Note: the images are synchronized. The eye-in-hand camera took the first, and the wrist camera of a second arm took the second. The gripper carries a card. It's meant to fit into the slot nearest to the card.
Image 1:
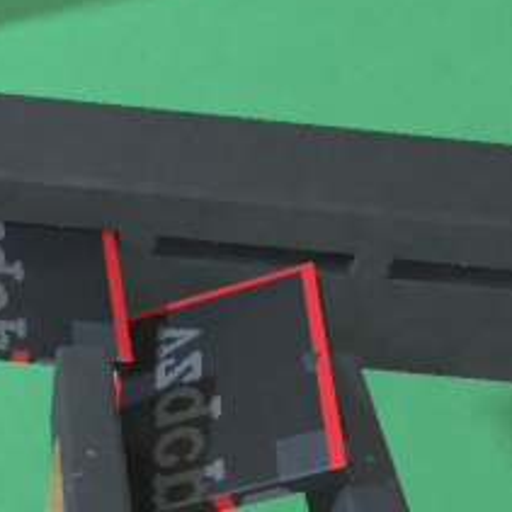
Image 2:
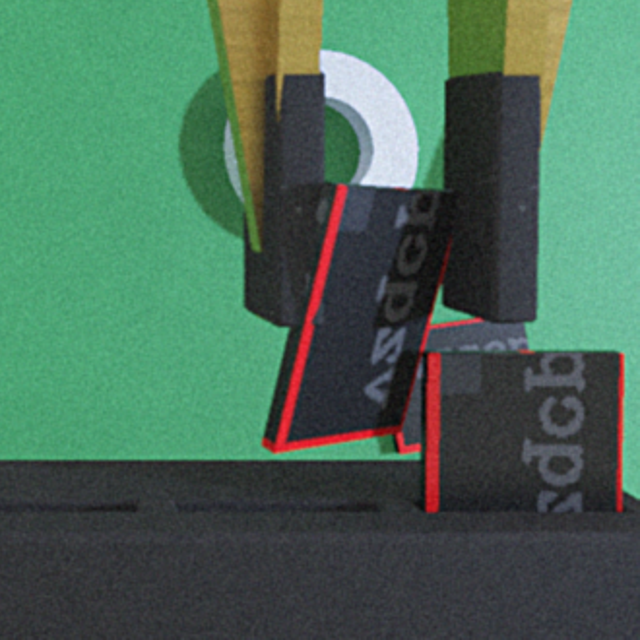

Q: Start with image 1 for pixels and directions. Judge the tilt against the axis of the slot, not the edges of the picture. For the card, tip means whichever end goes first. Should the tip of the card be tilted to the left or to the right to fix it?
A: The tip should be tilted to the left.

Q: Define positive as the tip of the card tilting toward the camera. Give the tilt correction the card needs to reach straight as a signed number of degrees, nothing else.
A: 12

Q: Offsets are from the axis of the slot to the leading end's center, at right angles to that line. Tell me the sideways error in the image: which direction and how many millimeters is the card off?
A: Left, 5.5 mm

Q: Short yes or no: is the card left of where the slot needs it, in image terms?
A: Yes

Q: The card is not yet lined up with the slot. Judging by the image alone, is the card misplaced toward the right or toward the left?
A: Toward the left

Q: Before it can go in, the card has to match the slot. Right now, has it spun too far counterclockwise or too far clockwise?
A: counterclockwise

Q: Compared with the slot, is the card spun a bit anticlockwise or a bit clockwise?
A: anticlockwise

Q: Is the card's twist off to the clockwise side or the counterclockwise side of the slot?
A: counterclockwise

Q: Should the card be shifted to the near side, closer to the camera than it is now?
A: No

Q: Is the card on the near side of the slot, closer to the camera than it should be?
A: Yes

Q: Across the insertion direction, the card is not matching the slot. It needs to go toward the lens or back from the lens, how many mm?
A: Back from the lens, 3.7 mm.

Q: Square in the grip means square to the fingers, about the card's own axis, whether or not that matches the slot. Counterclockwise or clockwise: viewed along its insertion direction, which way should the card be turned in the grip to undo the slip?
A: It should be turned clockwise in the grip.

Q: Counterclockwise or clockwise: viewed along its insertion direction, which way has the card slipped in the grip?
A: It has slipped counterclockwise in the grip.
